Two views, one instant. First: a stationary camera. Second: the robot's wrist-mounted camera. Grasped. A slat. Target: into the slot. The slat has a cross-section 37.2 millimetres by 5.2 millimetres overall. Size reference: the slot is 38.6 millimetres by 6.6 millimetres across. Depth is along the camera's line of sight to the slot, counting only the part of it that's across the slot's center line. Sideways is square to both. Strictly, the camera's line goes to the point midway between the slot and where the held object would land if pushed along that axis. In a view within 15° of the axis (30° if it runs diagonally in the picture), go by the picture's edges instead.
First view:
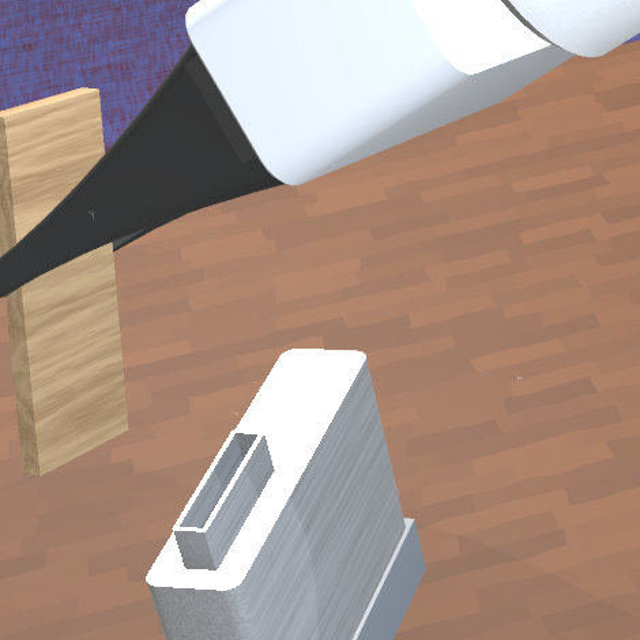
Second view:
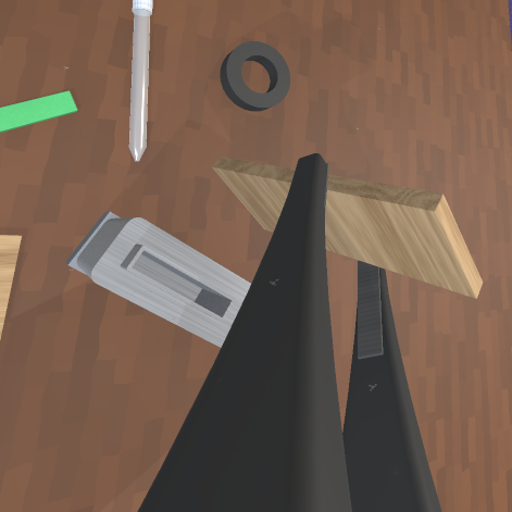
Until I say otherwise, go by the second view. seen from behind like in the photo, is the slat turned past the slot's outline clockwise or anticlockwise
clockwise
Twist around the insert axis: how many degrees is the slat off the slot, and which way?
8°, clockwise
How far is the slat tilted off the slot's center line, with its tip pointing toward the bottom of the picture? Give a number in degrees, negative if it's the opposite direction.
-9
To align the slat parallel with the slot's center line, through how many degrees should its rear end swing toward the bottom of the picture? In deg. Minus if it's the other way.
-9
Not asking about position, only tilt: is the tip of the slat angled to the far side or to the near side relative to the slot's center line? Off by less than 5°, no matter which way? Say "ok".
Near side
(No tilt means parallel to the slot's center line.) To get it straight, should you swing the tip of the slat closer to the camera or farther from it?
farther
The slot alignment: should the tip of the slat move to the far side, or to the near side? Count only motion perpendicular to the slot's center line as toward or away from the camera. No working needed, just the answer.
Near side
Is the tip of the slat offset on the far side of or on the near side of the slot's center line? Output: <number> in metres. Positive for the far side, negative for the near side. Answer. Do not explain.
0.0136
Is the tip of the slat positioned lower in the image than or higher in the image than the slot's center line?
Higher
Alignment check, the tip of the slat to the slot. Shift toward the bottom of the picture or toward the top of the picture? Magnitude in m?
0.0340 m down
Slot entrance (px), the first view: (219, 479)
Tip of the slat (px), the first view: (77, 451)
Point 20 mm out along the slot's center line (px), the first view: (201, 416)
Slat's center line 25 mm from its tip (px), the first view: (68, 358)
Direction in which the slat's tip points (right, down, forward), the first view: [0.00, 0.95, 0.32]
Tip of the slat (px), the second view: (243, 194)
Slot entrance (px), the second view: (184, 285)
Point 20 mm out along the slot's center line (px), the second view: (202, 292)
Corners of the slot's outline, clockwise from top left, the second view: (143, 250), (232, 300), (222, 317), (131, 267)
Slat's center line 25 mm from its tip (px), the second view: (286, 205)
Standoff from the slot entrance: 0.0080 m
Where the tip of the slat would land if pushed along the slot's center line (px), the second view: (235, 195)
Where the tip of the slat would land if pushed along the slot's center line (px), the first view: (85, 476)
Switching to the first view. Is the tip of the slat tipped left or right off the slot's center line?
Left
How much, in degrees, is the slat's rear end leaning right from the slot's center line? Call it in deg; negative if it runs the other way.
11
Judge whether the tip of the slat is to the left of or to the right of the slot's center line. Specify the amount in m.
0.0316 m left
